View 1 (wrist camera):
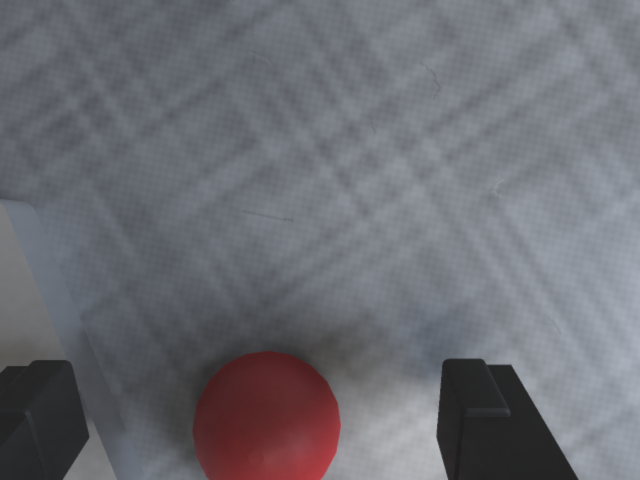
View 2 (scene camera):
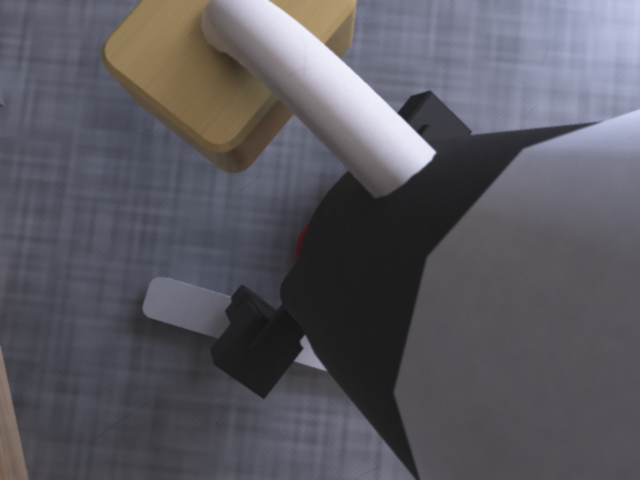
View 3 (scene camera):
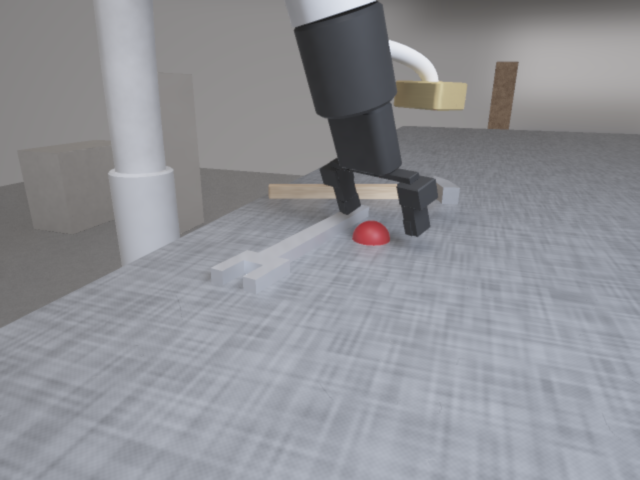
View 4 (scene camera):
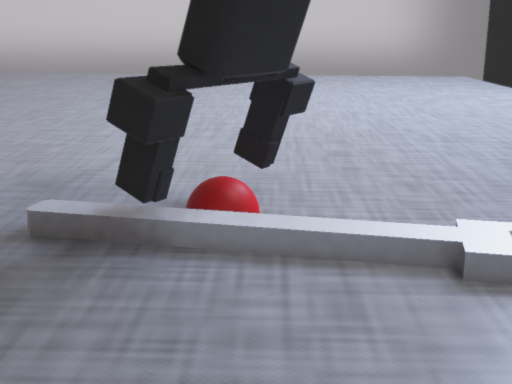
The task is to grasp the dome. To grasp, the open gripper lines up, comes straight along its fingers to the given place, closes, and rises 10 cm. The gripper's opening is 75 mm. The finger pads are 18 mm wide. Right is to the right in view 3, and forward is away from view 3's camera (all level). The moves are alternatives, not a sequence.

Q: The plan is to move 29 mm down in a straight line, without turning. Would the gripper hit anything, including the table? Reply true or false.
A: true

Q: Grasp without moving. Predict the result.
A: It slips out of the fingers as they lift.

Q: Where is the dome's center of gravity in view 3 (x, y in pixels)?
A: (371, 232)

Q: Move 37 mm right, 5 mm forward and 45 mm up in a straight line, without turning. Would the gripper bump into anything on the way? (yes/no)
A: no

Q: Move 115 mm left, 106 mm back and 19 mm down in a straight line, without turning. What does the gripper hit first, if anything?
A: The wrench
